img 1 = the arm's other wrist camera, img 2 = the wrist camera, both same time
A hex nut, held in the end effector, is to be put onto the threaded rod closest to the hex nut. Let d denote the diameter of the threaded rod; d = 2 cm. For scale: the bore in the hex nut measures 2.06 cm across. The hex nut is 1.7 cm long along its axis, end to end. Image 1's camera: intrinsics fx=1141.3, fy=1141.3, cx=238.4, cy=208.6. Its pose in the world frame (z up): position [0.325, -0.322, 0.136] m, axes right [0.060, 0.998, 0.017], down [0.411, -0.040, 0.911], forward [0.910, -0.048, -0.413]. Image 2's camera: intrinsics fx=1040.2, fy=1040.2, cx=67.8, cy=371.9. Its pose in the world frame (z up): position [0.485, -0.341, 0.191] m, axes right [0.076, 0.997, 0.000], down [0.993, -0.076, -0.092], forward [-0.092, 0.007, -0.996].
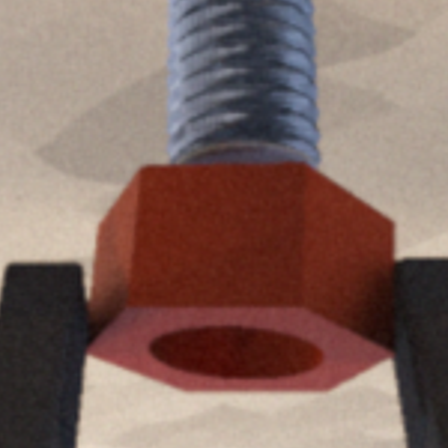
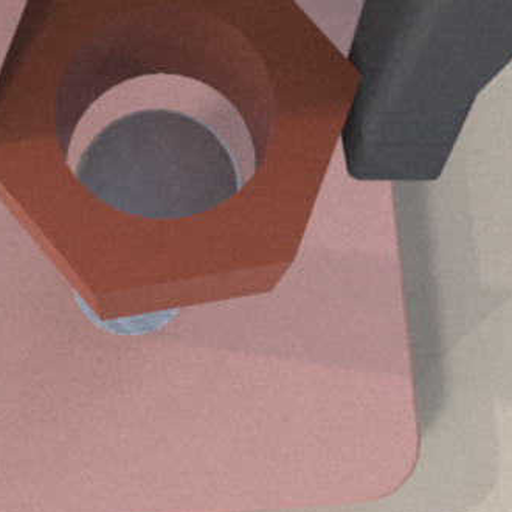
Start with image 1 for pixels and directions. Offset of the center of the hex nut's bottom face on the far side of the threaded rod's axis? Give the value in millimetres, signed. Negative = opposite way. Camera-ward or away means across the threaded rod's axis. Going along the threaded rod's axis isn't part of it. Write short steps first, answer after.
Image 1: leading end at [243, 221], threaded rod at [244, 184]
Image 2: leading end at [160, 164], threaded rod at [158, 188]
Let g be the gap along the axis, d the offset away from image 1's camera, and s the offset to the right in image 1
s ≈ -0.2 mm
In image 1 it looks 4.5 mm out along the axis: 0.9 g + 0.43 d = 4.5
In image 2 it looks 2.5 mm out along the axis: 0.28 g - 0.91 d + 0.32 s = 2.5
Solving: g = 5.5 mm, d = -1.1 mm
=> -1.1

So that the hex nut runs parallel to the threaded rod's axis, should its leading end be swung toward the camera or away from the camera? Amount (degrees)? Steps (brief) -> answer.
Leading end at [243, 221]
10 mm back along its center line: [239, 298]
If it were straight, that would be at [244, 298]
The difference has a component of 0.2 px toward the camera
At about 2.86 px/mm, that's 0.2 / 2.86 = 0.1 mm
Its back end leans asin(0.1 / 10) = 1° that way, so its leading end points away from the camera
=> toward, 1°

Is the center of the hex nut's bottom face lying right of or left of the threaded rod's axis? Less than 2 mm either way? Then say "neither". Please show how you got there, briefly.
Leading end at [243, 221], threaded rod at [244, 184]
Gap along the axis ≈ 5.6 mm
Pushed straight on, it lands at [242, 181]
Its miss has a component of 1.8 px left
Scale that way ≈ 7.98 px/mm
Offset = 1.8 / 7.98 = 0.2 mm
=> neither

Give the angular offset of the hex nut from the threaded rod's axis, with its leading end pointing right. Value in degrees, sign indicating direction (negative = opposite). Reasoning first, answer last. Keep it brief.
Leading end at [243, 221]
10 mm back along its center line: [239, 298]
If it were straight, that would be at [244, 298]
The difference has a component of 5.7 px left
At about 8.39 px/mm, that's 5.7 / 8.39 = 0.7 mm
Its back end leans asin(0.7 / 10) = 4° that way, so its leading end points right
=> 4
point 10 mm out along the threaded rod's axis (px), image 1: [246, 258]
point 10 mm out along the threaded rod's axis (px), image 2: [166, 162]
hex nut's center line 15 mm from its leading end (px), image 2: [163, 118]
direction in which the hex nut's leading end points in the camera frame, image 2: [0.07, 0.10, 0.99]
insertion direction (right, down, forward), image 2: [0.00, 0.09, 1.00]
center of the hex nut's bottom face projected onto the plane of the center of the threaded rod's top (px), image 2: [156, 178]
